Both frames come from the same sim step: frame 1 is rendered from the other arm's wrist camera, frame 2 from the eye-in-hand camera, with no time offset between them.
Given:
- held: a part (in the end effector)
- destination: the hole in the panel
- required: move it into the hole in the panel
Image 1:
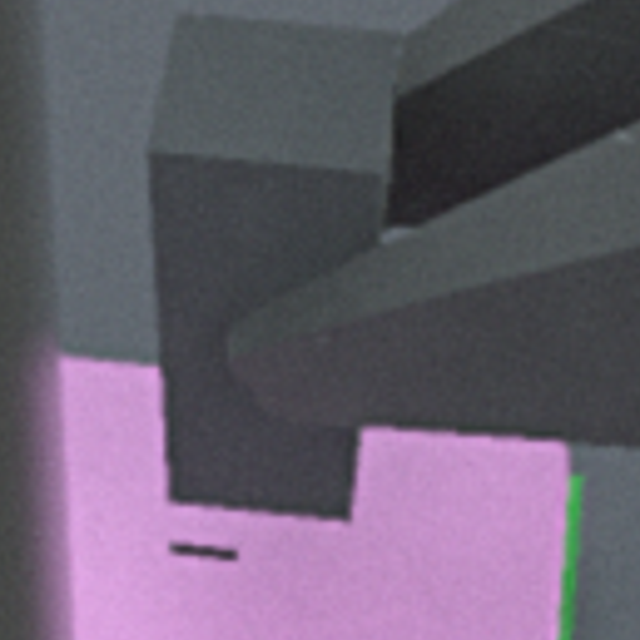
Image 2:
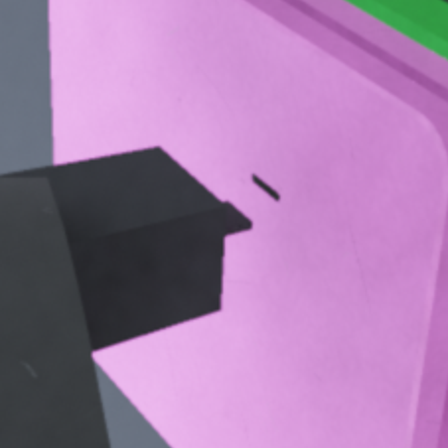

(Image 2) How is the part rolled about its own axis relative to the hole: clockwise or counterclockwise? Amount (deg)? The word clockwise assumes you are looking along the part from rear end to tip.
0.0°

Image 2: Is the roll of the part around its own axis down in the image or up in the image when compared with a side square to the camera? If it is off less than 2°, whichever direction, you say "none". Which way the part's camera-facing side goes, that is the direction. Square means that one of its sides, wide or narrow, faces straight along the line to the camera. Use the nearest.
down

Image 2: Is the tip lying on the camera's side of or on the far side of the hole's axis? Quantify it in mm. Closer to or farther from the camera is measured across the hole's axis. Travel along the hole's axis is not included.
3.7 mm to the camera's side

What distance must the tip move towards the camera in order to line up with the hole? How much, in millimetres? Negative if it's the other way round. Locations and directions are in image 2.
-3.7

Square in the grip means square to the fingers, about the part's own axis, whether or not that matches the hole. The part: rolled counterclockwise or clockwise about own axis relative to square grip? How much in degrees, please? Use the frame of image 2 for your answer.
0.2° counterclockwise
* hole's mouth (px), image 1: [203, 551]
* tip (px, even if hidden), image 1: [267, 501]
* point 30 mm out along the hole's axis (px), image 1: [215, 242]
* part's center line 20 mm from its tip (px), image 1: [272, 292]
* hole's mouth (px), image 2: [265, 187]
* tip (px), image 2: [240, 214]
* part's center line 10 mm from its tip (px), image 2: [138, 240]
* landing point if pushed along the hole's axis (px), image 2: [290, 200]
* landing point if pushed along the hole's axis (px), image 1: [264, 551]

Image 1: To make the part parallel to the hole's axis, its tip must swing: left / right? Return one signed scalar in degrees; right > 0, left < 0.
-1.3
